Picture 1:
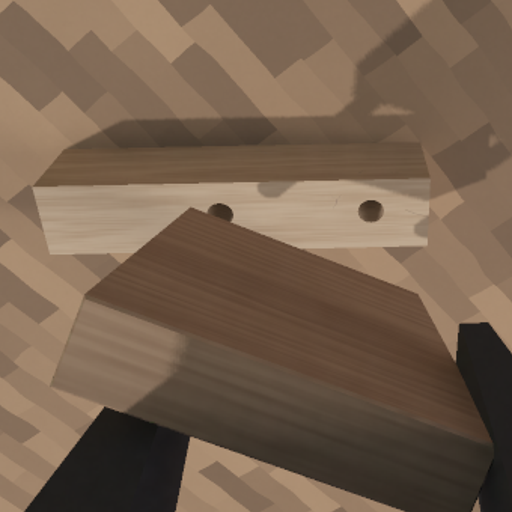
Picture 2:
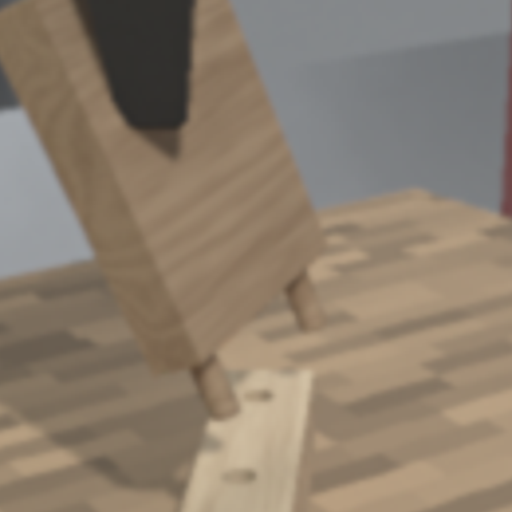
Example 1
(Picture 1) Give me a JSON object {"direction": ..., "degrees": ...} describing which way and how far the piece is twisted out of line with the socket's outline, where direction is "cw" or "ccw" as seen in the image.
{"direction": "cw", "degrees": 23}
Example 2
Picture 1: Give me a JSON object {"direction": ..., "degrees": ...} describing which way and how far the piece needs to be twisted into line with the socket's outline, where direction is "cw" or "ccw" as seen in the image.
{"direction": "ccw", "degrees": 23}
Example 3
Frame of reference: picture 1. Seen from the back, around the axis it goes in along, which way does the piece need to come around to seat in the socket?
Counterclockwise
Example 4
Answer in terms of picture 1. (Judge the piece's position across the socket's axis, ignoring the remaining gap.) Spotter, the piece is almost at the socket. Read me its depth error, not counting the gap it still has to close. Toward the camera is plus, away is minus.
-5.3 mm
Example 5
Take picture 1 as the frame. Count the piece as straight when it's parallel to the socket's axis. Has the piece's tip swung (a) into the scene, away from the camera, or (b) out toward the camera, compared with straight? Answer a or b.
a
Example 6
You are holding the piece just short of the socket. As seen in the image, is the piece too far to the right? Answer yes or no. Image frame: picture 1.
Yes
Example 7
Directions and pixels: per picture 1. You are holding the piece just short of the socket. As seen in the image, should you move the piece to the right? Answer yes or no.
No
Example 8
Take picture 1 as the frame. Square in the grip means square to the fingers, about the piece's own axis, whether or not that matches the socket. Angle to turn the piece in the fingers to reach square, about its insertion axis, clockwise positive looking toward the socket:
-23°
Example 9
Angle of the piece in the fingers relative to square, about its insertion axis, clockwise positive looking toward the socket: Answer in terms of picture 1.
+23°
